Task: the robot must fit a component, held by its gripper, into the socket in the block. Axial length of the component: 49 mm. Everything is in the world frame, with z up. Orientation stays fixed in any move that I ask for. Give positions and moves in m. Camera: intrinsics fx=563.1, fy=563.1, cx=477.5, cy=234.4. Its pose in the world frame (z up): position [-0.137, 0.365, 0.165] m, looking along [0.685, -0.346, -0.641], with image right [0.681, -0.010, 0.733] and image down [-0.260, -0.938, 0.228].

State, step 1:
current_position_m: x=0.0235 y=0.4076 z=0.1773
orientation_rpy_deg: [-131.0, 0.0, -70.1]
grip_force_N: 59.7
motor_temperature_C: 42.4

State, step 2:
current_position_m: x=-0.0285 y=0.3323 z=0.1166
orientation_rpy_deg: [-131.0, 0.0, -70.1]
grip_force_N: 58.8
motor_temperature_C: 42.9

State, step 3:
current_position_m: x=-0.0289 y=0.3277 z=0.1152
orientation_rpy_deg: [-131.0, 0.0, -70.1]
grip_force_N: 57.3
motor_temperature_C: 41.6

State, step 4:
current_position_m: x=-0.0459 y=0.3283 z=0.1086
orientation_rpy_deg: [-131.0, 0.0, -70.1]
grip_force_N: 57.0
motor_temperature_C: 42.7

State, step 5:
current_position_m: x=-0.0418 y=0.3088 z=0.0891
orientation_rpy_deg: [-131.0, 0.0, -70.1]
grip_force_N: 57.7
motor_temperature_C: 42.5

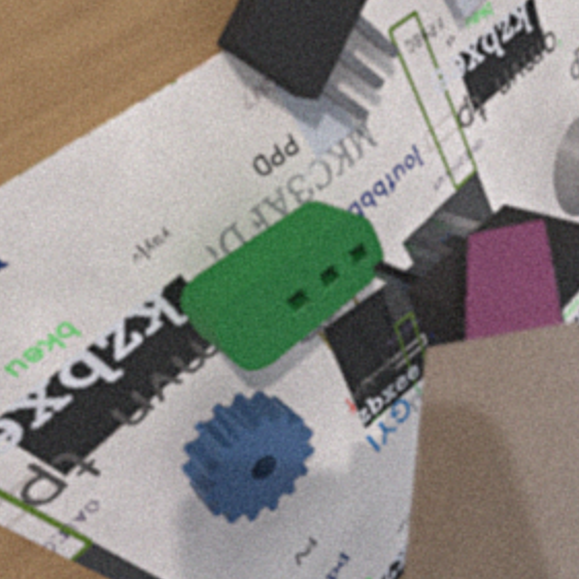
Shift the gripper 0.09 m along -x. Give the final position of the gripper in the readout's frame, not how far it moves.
x=-0.1318 y=0.3088 z=0.0891
